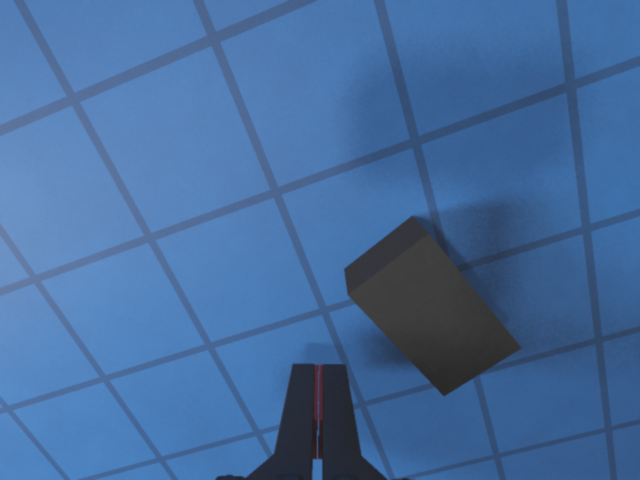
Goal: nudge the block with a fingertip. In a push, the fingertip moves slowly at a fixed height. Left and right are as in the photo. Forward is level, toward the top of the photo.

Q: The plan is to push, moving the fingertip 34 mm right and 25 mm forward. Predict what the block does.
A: It slides along with almost no turn.

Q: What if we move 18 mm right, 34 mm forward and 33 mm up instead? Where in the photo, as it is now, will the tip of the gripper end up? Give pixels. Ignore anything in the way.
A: [385, 369]
